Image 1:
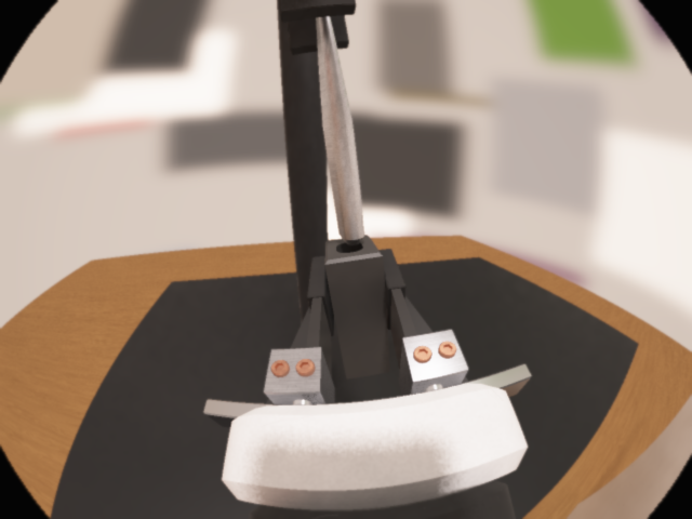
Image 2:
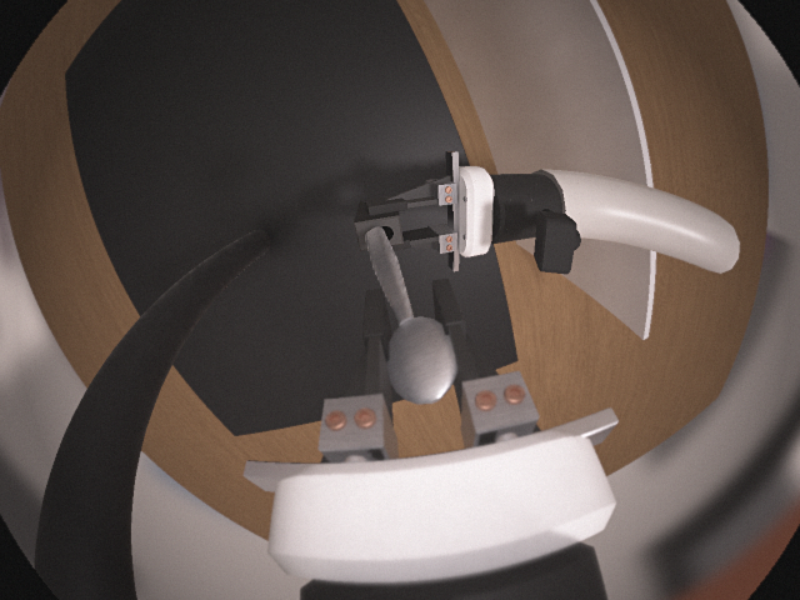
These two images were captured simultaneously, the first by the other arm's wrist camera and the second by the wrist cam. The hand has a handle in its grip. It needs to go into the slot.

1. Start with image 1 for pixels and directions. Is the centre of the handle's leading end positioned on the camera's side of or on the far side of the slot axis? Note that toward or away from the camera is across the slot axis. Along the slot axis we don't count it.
Far side
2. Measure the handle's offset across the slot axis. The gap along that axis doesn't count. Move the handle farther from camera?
No
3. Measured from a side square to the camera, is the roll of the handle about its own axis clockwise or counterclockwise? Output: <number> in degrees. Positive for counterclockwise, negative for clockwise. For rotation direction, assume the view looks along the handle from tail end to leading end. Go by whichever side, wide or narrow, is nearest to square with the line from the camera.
25
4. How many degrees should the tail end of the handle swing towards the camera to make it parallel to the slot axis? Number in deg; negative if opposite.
-8
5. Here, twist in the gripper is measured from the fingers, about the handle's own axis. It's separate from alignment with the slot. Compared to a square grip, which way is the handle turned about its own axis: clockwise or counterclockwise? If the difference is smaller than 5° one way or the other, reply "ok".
Counterclockwise
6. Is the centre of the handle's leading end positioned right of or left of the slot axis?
Right
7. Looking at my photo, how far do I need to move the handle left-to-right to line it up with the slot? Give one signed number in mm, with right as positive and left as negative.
-2 mm
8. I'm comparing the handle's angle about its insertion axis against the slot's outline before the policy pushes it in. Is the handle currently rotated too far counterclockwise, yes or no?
Yes.
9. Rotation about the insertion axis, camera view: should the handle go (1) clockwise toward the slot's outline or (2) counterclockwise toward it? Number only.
1
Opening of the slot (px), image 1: (349, 247)
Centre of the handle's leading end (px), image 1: (352, 241)
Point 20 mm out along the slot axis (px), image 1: (343, 204)
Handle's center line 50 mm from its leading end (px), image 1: (339, 136)
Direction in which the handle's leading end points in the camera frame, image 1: [0.12, 0.86, 0.49]
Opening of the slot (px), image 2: (382, 234)
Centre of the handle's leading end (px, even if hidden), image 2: (374, 233)
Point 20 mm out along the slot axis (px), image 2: (382, 244)
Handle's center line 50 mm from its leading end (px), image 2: (384, 260)
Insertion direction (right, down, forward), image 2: [-0.07, -0.58, 0.81]
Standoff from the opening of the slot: 1 mm
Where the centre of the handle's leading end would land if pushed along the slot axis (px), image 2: (374, 233)
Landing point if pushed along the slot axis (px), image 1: (352, 243)
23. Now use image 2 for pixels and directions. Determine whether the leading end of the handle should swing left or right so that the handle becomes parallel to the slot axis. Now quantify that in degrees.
Right, 8°
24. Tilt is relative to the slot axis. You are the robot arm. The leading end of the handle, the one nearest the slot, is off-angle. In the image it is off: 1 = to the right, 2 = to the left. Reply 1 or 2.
2
